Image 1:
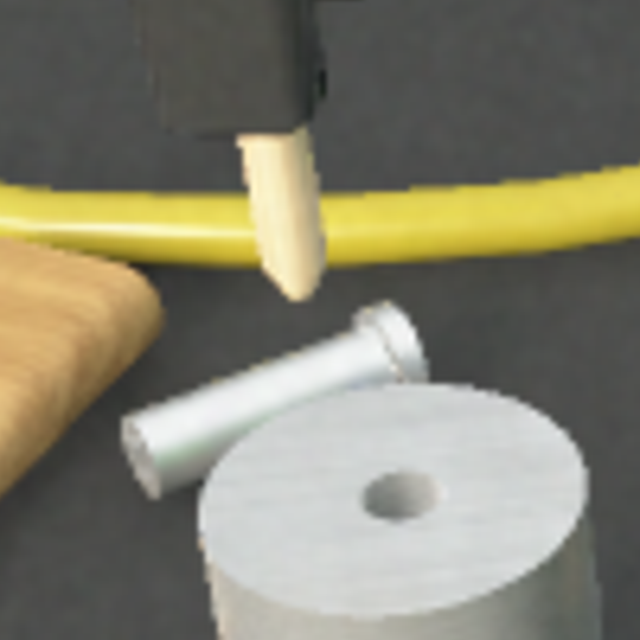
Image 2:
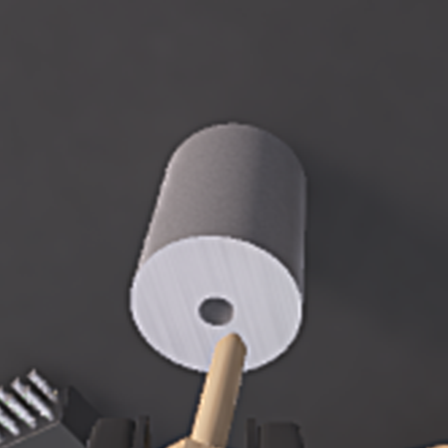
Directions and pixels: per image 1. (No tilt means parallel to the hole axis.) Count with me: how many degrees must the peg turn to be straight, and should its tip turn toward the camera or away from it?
4 degrees, toward the camera.

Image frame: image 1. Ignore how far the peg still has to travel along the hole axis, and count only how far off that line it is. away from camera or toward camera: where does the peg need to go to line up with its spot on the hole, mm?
toward camera, 5 mm

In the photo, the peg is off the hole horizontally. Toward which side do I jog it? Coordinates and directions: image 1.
The right side

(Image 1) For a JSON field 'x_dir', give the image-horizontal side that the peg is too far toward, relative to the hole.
left

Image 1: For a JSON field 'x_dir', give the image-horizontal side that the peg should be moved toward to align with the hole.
right
